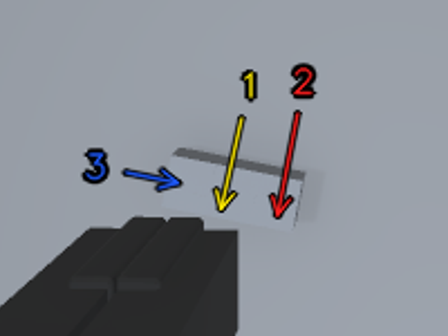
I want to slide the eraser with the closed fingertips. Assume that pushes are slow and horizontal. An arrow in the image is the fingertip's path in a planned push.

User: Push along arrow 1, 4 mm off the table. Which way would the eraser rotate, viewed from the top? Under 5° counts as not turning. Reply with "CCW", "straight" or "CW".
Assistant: CCW
